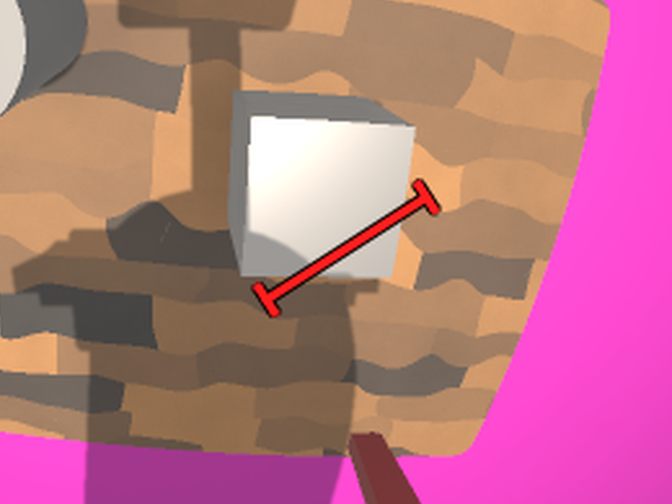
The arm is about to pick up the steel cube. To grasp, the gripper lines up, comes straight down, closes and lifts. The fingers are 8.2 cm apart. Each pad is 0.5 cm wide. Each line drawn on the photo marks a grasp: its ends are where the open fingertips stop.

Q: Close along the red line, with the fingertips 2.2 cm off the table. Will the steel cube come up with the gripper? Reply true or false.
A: false
